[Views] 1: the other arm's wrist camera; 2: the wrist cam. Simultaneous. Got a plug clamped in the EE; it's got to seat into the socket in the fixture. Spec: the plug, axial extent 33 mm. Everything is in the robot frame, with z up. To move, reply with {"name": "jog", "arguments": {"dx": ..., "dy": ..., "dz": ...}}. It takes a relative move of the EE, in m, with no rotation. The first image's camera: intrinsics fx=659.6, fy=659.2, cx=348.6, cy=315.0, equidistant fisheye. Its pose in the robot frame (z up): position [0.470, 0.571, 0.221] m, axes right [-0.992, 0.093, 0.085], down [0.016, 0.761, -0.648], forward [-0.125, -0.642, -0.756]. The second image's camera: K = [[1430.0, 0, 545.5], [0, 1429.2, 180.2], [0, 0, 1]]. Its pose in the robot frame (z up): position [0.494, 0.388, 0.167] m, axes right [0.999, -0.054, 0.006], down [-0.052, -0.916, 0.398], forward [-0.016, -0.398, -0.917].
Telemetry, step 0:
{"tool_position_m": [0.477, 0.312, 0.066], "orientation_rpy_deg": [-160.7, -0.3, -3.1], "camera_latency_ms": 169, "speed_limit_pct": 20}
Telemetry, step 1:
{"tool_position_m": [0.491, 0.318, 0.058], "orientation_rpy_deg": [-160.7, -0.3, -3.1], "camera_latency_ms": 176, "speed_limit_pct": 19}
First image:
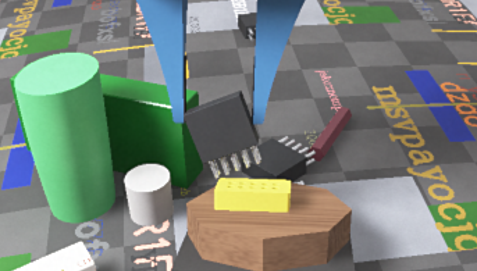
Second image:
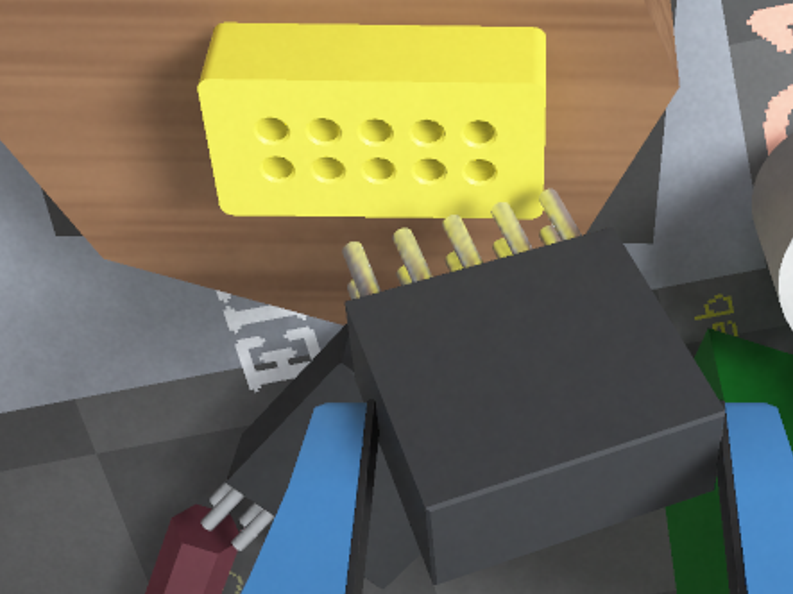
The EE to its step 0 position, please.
{"name": "jog", "arguments": {"dx": -0.014, "dy": -0.006, "dz": 0.008}}
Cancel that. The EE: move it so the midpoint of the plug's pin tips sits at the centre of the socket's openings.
{"name": "jog", "arguments": {"dx": -0.007, "dy": 0.009, "dz": -0.003}}
